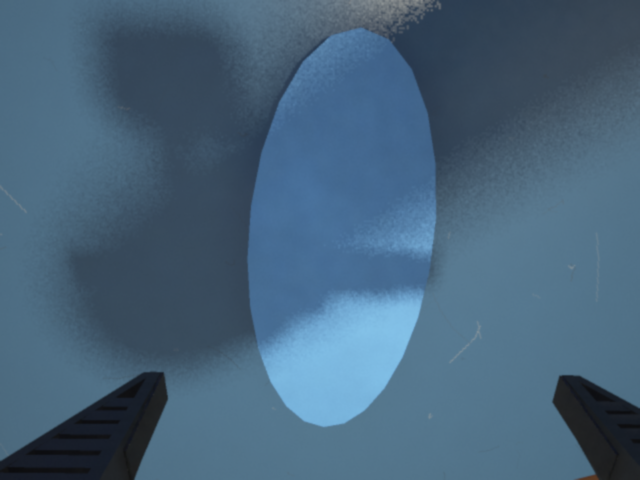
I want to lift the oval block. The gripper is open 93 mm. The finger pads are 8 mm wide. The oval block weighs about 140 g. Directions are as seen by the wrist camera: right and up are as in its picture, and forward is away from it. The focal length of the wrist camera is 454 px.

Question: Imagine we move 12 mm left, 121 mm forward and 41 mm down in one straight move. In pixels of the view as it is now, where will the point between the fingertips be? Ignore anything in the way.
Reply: (315, 390)

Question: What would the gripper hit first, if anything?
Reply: Nothing

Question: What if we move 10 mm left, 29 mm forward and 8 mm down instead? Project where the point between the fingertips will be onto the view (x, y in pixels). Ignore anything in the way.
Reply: (320, 382)

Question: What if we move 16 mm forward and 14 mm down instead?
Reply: (355, 420)

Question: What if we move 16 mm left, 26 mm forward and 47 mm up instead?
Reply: (299, 199)

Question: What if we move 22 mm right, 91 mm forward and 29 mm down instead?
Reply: (392, 386)
